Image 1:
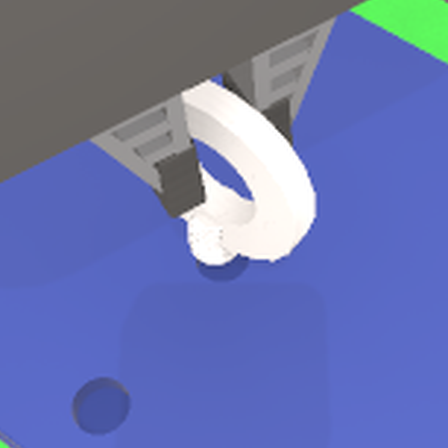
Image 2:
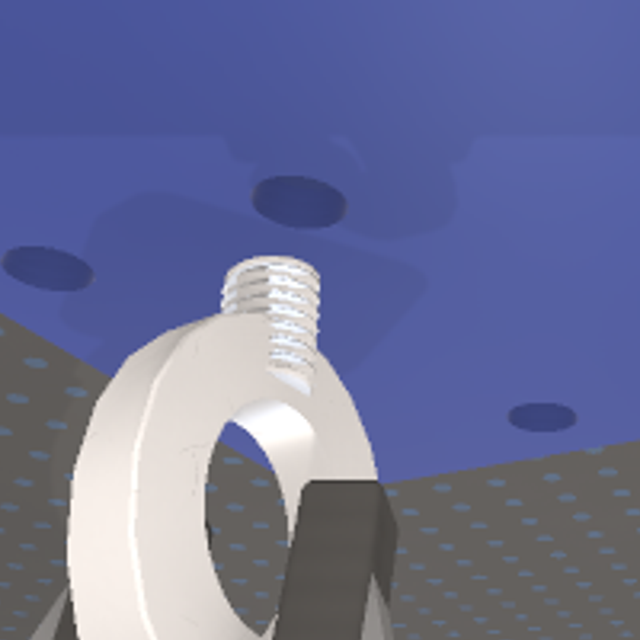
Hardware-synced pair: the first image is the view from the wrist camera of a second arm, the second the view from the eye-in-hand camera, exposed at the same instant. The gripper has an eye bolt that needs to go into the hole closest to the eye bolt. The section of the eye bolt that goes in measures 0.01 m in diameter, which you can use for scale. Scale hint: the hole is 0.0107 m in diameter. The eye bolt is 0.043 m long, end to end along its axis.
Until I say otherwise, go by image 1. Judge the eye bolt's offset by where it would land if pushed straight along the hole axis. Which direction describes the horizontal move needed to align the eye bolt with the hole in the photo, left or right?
Right
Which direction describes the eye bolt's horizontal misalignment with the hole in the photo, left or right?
Left
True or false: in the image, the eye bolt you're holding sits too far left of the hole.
True
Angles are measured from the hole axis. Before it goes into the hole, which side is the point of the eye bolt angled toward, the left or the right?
It's angled toward the left.
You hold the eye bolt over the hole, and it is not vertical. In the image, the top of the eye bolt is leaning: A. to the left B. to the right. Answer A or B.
B
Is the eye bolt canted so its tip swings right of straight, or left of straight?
Left
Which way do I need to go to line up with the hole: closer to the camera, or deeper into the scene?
Deeper into the scene.
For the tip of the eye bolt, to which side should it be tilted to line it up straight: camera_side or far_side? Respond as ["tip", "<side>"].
["tip", "far_side"]
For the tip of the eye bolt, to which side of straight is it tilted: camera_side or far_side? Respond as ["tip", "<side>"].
["tip", "camera_side"]
